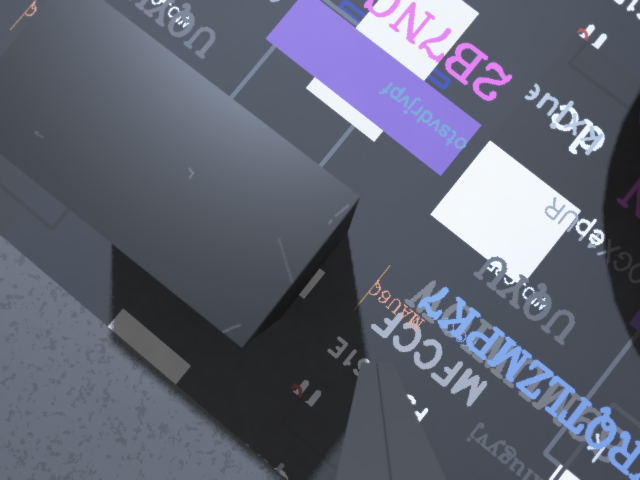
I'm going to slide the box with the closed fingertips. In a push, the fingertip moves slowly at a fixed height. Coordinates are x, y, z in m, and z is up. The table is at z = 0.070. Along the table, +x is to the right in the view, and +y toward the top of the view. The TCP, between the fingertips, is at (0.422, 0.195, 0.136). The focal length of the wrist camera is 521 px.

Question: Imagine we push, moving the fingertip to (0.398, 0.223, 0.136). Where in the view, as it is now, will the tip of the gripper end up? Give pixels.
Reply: (274, 266)

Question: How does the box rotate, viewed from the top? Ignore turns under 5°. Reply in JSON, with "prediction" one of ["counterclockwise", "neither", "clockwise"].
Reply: {"prediction": "neither"}

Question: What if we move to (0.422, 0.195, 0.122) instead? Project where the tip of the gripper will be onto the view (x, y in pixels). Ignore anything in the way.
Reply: (370, 376)
